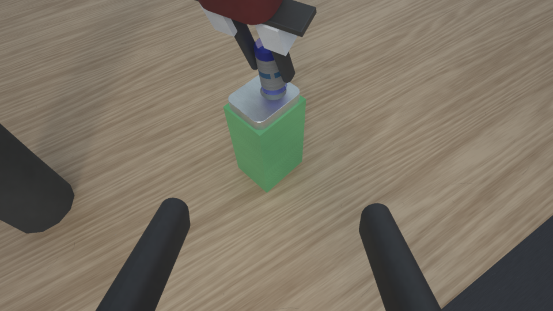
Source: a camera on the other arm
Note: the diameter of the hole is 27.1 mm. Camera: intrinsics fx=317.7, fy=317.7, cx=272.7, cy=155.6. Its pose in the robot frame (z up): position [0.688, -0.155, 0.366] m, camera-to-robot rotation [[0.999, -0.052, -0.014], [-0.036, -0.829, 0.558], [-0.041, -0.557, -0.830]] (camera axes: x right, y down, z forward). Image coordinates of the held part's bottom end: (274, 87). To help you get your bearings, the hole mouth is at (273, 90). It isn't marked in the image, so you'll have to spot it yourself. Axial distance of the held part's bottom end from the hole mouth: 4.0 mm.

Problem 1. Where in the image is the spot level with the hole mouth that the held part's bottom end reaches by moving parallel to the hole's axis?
(274, 90)

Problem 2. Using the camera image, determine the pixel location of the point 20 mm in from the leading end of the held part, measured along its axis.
(272, 71)

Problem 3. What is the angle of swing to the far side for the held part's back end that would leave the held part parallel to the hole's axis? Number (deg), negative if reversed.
-3

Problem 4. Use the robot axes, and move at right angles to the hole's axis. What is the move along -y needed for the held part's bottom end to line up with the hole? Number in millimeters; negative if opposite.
-0.4

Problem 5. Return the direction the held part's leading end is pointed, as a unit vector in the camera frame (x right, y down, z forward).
[0.12, 0.59, 0.80]

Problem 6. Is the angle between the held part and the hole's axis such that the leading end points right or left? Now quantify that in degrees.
5 deg right

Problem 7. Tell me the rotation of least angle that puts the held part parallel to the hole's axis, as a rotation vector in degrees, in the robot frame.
[3, 5, 0]

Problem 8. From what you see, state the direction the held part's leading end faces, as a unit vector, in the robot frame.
[0.08, -0.05, -1.00]

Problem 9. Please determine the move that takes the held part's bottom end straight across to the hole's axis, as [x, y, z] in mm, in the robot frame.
[-1.4, 0.4, 0.0]

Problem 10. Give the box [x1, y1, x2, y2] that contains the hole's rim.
[260, 81, 286, 100]
